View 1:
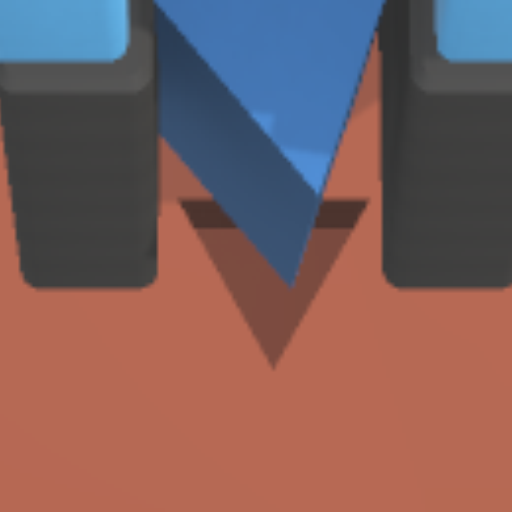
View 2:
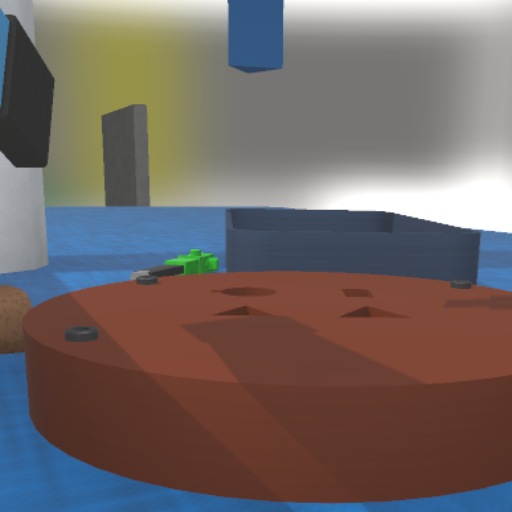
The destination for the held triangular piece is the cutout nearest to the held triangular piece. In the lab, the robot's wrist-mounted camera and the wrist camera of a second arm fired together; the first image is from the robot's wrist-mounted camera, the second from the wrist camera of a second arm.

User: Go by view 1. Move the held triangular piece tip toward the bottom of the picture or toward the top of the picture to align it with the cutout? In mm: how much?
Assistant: up, 1.9 mm

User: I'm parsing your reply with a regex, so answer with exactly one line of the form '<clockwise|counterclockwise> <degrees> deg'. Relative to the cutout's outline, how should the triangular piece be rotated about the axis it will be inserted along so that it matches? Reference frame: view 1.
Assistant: clockwise 11 deg

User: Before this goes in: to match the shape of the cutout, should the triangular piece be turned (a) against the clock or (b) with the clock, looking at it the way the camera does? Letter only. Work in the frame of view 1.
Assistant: b

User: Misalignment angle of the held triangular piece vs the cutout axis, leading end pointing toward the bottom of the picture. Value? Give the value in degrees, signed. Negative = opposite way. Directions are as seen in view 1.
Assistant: 0

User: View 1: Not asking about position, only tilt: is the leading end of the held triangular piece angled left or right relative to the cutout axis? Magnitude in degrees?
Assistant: 0 degrees
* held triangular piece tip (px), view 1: [268, 167]
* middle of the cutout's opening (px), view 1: [273, 256]
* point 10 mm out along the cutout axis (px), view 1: [277, 238]
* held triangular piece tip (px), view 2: [253, 69]
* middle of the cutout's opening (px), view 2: [244, 311]
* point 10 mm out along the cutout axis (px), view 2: [244, 269]
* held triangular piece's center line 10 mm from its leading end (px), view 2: [253, 20]
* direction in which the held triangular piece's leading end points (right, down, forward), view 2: [-0.02, 0.97, 0.23]
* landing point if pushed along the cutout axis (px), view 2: [252, 310]
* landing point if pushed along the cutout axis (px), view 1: [250, 283]
